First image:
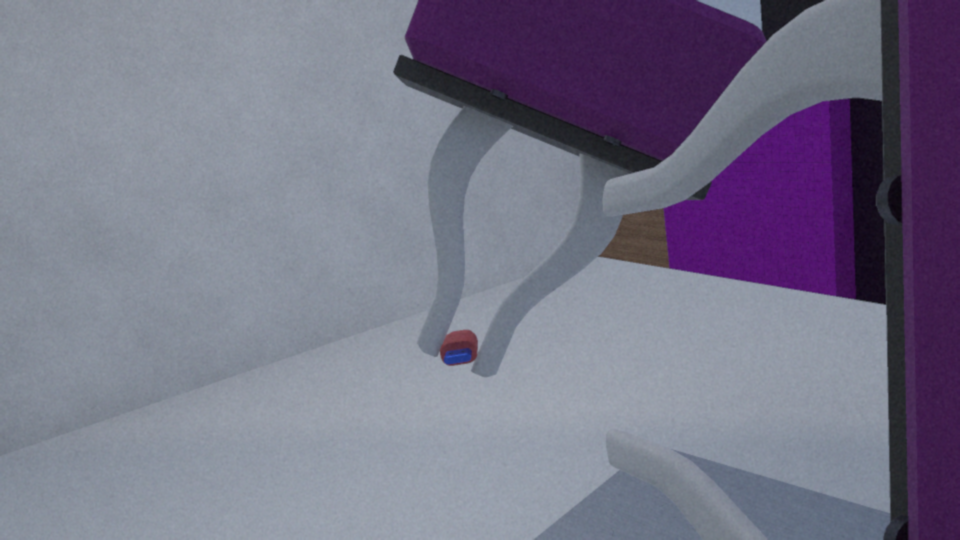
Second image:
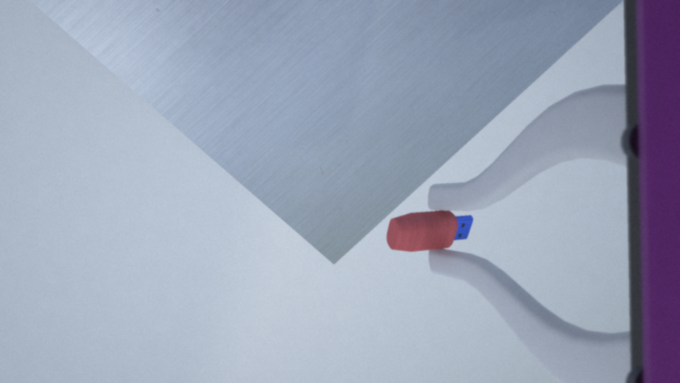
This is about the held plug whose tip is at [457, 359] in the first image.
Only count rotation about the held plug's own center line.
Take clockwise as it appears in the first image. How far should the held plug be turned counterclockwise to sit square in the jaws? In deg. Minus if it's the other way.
-31

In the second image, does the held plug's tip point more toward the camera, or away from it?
away
